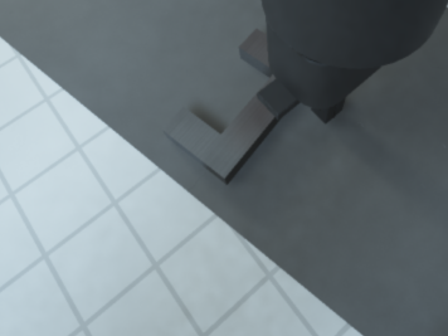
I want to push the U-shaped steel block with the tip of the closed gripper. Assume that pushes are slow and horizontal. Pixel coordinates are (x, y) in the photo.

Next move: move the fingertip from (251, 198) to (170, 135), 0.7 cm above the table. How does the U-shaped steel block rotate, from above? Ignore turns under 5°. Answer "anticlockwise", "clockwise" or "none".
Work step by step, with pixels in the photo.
In the photo, it goes mostly left.
The center of mass is at (249, 106).
The push's line passes below the center of mass.
Pushing left, below the center of mass, turns it clockwise.
Answer: clockwise
